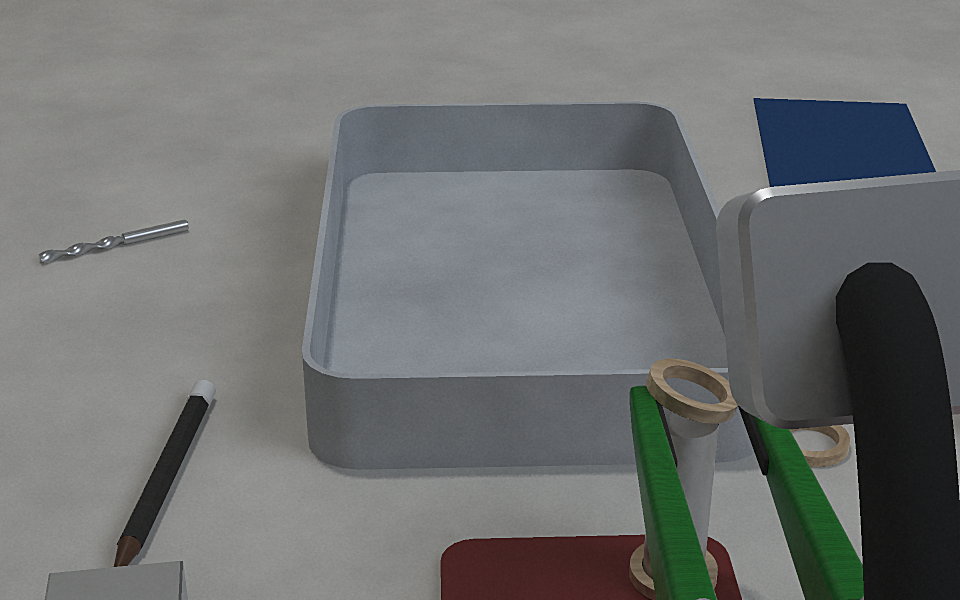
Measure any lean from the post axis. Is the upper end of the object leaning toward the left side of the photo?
No

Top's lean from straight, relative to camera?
5° away from the camera.
